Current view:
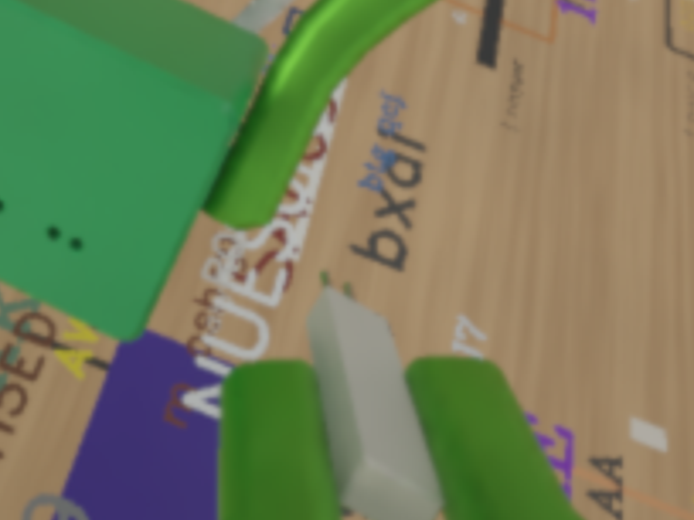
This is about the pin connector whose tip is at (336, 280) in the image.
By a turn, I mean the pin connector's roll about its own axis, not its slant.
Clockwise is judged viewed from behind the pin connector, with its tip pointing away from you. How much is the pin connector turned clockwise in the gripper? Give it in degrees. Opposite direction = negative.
31
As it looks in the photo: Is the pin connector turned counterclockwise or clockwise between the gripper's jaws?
Clockwise
